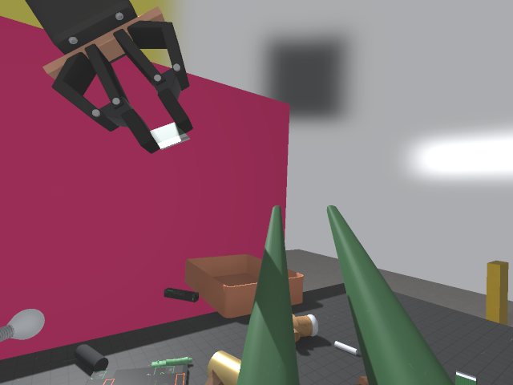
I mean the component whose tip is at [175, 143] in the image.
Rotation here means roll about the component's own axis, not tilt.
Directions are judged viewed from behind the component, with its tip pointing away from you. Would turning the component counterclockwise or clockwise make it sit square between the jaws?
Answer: Clockwise

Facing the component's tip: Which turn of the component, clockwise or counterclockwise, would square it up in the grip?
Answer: Counterclockwise
